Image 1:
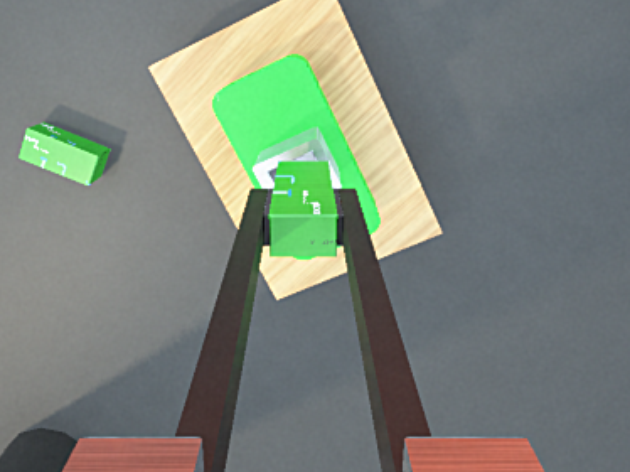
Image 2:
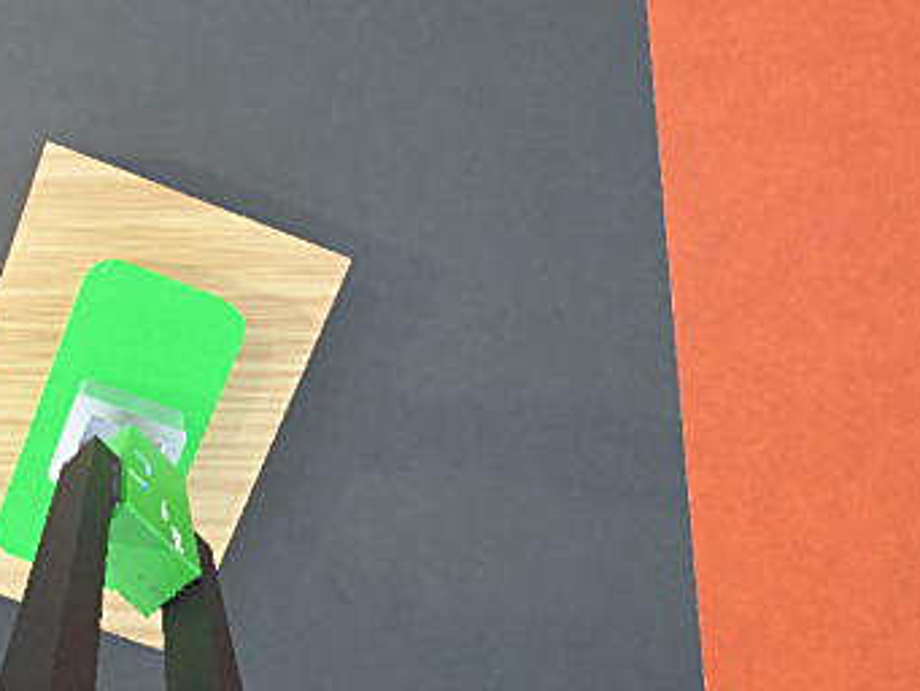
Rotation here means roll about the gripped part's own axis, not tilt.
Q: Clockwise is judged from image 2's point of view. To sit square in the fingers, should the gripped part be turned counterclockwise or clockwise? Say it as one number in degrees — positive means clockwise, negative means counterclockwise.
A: 0
